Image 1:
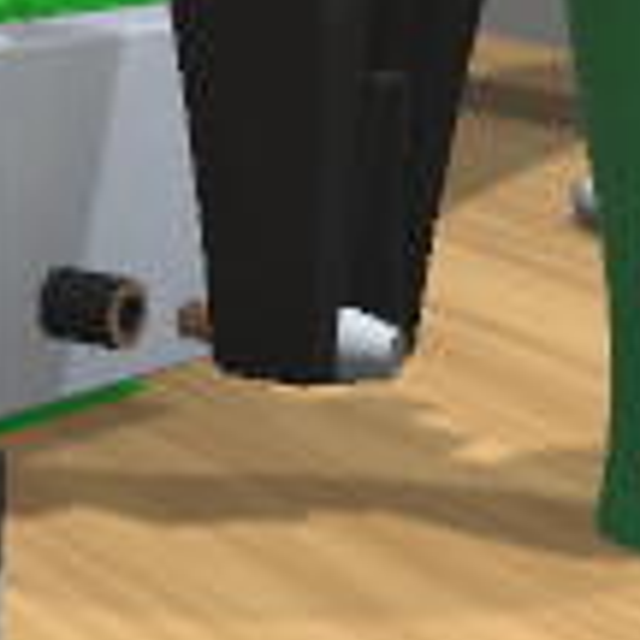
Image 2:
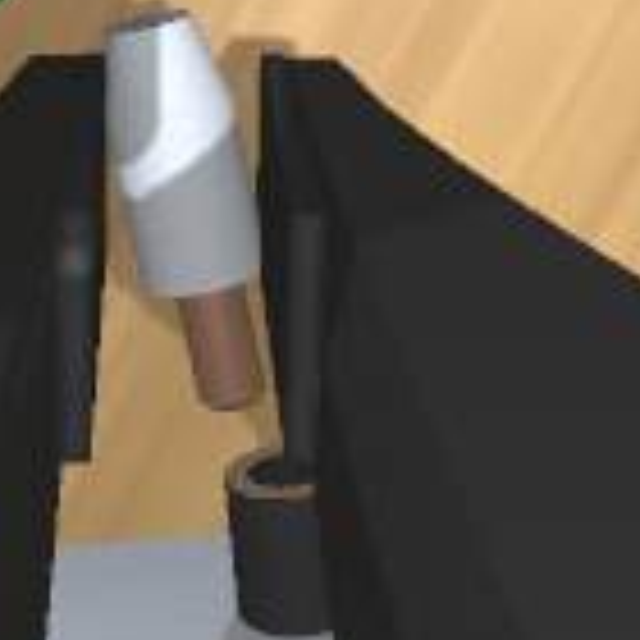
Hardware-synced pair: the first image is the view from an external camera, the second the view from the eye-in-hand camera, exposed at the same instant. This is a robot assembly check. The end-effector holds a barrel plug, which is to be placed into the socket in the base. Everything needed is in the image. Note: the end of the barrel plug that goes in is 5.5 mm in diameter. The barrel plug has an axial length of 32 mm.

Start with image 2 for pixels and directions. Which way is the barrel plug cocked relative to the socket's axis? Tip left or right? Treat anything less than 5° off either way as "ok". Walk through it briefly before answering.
Tip at (234, 401)
30 mm back along its center line: (153, 42)
If it were straight, that would be at (197, 38)
The difference has a component of 45.2 px left
At about 12.96 px/mm, that's 45.2 / 12.96 = 3.5 mm
Its back end leans asin(3.5 / 30) = 7° that way, so its tip points right
Answer: Right

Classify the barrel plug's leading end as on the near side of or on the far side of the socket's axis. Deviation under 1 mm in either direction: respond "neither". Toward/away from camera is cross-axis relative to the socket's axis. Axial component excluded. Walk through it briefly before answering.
Image 2: tip at (234, 401), socket at (285, 471)
Image 1: tip at (182, 318), socket at (129, 314)
Let g be the gap along the axis, d the offset away from image 2's camera, and s the offset to the right in image 2
s ≈ -3.6 mm
In image 2 it looks 5.7 mm out along the axis: 0.9 g + 0.43 d + 0.01 s = 5.7
In image 1 it looks -0.7 mm across the axis (down is positive): 0.98 d + 0.22 s = -0.7
Solving: g = 6.3 mm, d = 0.1 mm
Answer: neither

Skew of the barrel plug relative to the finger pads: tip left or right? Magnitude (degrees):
13° right

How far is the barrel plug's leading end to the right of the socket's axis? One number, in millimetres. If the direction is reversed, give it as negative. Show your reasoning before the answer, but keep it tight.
Tip at (234, 401), socket at (285, 471)
Gap along the axis ≈ 6.3 mm
Pushed straight in, it lands at (241, 474)
Its miss has a component of 44.0 px left
Scale that way ≈ 12.37 px/mm
Offset = 44.0 / 12.37 = 3.6 mm
Answer: -3.6

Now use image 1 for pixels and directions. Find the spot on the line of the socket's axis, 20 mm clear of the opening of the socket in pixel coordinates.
(254, 335)

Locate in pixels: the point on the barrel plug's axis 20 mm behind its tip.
(315, 341)

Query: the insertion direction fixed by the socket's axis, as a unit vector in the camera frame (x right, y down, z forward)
[-0.82, -0.23, 0.52]

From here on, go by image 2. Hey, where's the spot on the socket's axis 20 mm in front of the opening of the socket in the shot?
(263, 236)

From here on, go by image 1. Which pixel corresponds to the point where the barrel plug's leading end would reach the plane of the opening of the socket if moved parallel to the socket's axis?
(143, 311)
